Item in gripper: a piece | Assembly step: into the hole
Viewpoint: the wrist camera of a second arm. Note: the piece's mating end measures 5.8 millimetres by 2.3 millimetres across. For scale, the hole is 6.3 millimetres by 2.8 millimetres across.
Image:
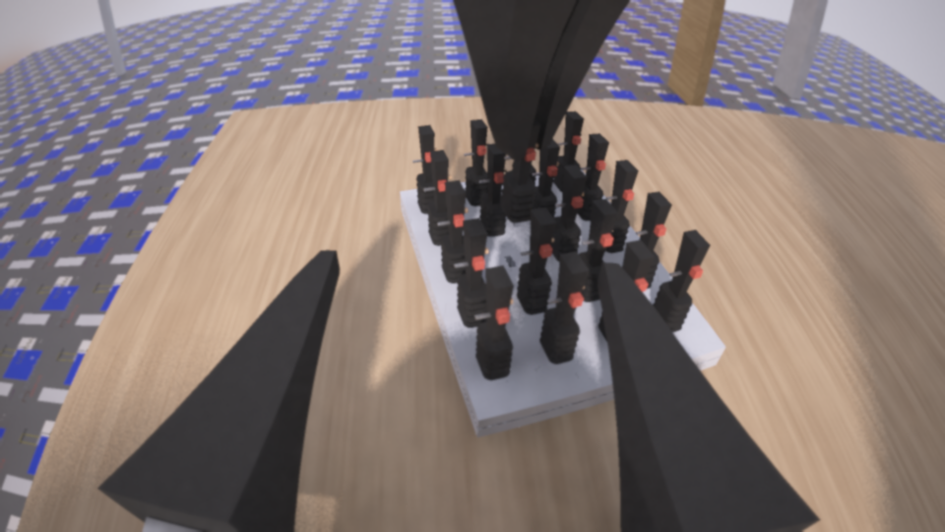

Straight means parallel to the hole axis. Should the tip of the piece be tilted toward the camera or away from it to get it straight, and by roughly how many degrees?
Toward the camera, 5°

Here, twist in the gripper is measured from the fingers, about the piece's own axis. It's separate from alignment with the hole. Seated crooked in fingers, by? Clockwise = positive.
+25°

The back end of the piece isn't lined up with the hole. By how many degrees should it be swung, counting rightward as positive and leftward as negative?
-2°
